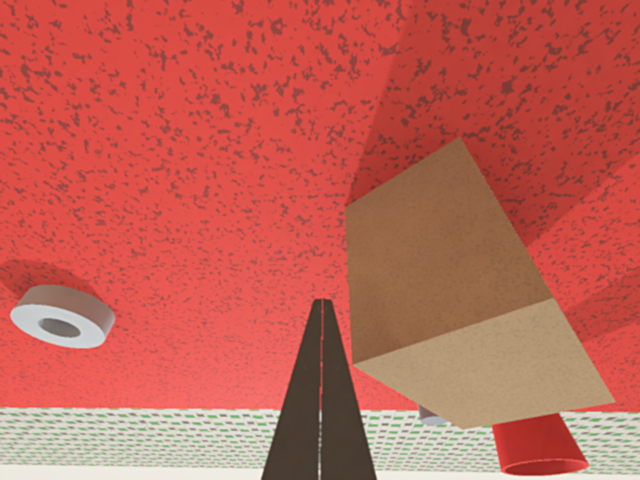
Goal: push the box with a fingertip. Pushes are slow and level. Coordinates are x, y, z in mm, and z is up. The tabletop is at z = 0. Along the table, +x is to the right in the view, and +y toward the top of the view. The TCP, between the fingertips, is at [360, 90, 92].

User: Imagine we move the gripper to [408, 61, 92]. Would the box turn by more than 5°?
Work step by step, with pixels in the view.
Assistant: The push goes from [322, 306] to [439, 348].
In the view, it goes mostly right.
The center of mass is at [461, 291]. Projected to the push's height, it's at [487, 367].
The push's line passes through the center of mass.
Pushing right, through the center of mass, slides it with almost no turn.
Answer: No.

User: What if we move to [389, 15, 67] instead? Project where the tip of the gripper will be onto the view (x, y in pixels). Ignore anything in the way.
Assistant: [374, 345]

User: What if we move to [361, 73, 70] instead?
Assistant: [327, 286]

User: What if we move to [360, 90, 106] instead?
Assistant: [321, 344]

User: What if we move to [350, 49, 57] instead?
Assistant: [304, 294]

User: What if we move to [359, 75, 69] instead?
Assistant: [322, 281]

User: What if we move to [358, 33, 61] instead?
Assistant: [319, 317]

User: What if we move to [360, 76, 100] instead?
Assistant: [322, 347]
